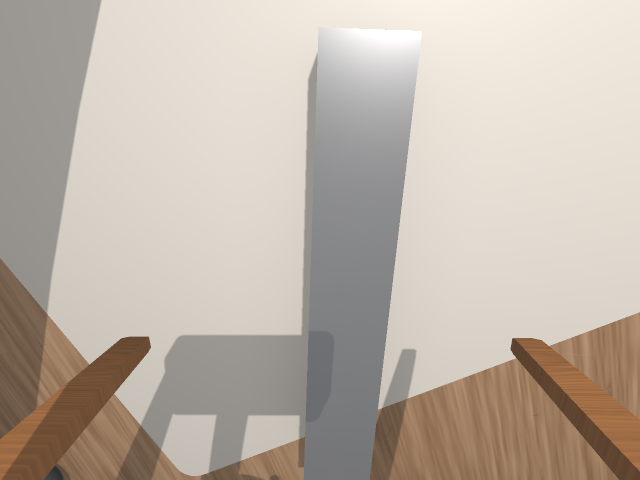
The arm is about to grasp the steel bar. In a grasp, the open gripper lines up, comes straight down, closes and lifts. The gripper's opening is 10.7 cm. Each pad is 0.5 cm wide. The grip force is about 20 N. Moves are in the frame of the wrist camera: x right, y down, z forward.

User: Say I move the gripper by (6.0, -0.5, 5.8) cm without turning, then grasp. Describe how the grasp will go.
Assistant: A finger hits the steel bar on the way in.
